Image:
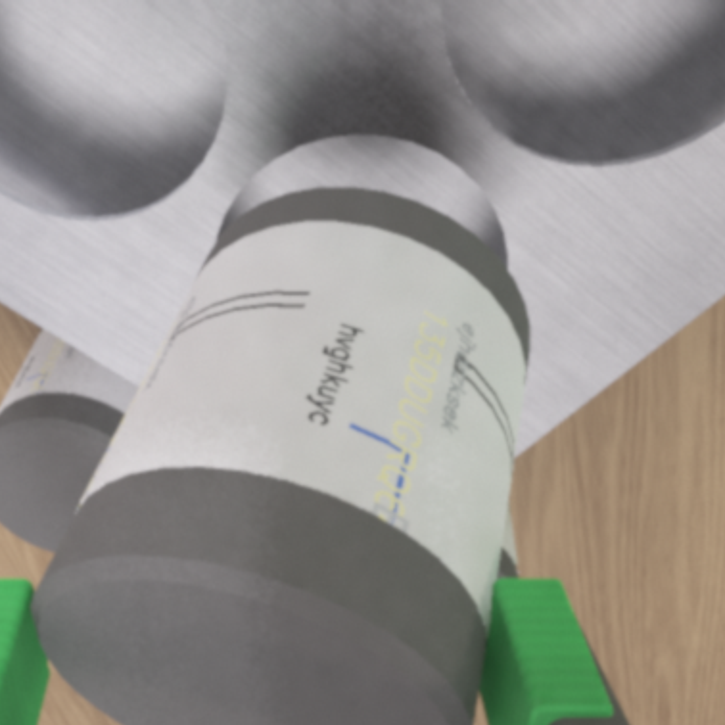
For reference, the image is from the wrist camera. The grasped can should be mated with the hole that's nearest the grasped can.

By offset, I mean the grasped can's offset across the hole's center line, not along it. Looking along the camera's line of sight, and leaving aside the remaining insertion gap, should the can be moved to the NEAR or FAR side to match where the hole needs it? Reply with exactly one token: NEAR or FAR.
FAR

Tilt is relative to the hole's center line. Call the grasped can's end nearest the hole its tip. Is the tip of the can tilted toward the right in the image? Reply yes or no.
yes

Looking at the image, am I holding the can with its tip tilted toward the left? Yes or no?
No

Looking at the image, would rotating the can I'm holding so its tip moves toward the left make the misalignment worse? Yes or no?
No

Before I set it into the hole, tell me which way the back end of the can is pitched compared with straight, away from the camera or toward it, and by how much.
Away from the camera by 10°

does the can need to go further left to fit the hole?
yes

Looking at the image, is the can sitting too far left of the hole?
No

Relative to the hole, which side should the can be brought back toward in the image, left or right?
Left
